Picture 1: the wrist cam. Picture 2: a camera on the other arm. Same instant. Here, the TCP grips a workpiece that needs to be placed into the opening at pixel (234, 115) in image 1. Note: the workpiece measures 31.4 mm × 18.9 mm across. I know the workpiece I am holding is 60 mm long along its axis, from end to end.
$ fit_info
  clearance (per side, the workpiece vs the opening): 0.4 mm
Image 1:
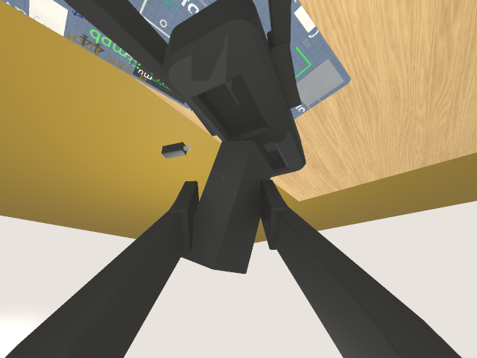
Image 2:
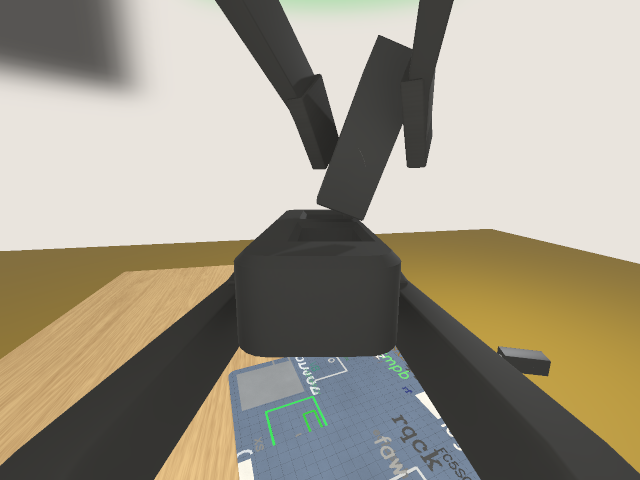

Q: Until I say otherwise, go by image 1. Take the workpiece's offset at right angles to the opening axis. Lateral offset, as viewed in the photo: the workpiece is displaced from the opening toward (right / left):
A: Right
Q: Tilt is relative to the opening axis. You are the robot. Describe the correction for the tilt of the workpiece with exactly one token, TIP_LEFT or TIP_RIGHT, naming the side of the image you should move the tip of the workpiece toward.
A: TIP_LEFT
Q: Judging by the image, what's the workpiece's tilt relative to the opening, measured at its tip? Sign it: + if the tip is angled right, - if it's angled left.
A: 19°
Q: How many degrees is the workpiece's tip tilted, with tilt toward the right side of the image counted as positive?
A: 19°
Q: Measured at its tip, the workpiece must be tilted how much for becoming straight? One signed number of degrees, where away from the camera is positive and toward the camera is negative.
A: +7°
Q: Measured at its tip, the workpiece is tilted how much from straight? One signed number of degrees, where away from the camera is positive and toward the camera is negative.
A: -7°
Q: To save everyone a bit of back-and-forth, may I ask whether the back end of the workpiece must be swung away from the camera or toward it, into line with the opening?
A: Toward
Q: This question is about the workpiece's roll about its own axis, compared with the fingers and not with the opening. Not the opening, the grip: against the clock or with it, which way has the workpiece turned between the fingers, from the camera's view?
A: against
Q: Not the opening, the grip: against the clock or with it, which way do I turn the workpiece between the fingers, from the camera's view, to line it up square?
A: with
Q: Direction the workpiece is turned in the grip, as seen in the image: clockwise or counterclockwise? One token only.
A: counterclockwise
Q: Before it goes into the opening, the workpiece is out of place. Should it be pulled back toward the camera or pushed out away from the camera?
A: Pulled back
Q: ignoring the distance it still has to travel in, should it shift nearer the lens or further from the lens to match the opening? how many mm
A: nearer the lens, 27 mm
